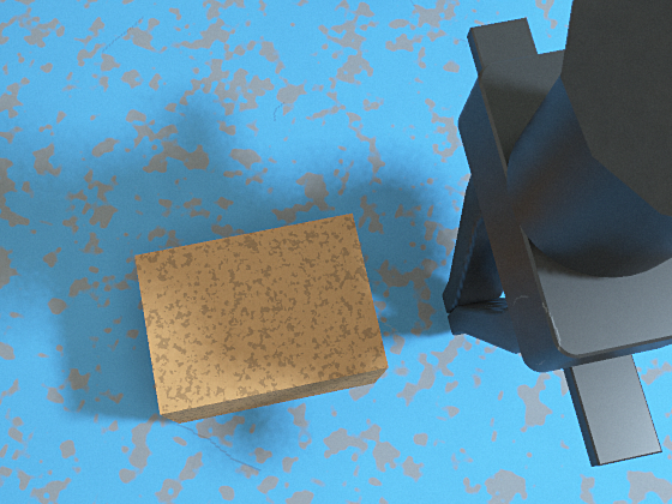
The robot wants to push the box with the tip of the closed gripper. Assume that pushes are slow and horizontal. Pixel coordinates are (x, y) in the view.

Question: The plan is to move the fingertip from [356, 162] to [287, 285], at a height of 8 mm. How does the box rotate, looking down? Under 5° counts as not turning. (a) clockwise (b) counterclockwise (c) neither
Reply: a
